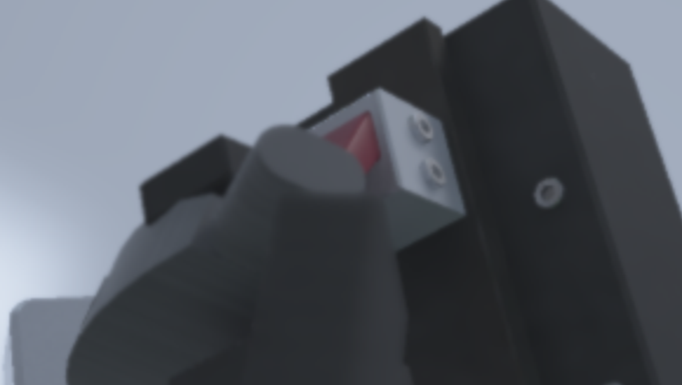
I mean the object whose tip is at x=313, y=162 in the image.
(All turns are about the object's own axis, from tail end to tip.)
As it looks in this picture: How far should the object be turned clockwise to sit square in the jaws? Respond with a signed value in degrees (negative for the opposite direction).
-29

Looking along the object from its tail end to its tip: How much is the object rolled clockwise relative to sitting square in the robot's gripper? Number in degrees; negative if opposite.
-29

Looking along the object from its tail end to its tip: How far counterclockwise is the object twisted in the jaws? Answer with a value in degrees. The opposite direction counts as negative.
29
